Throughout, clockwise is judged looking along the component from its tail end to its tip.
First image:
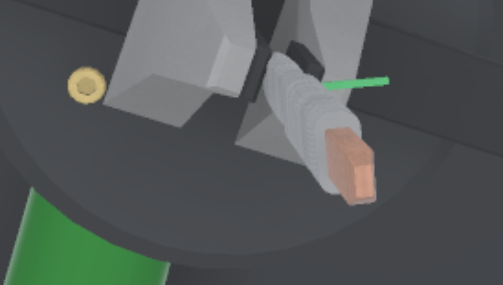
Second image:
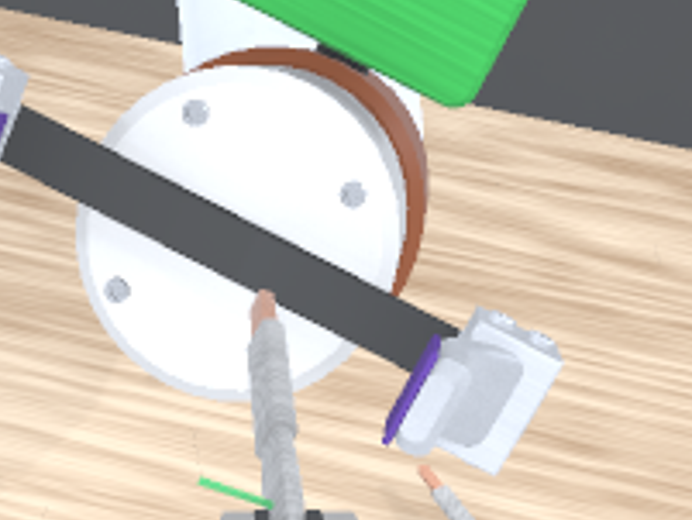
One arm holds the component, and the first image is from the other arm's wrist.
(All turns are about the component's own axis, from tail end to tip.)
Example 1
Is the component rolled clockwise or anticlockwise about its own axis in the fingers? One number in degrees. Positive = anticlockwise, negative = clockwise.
-23

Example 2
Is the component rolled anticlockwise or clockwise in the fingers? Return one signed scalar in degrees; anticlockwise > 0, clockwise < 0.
-23
